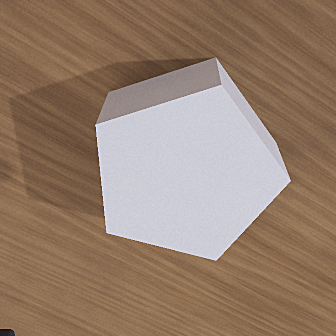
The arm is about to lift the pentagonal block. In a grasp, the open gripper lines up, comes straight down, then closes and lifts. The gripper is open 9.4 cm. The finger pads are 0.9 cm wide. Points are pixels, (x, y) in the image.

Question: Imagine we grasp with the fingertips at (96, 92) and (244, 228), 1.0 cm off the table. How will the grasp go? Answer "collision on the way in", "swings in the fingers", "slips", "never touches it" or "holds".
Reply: holds
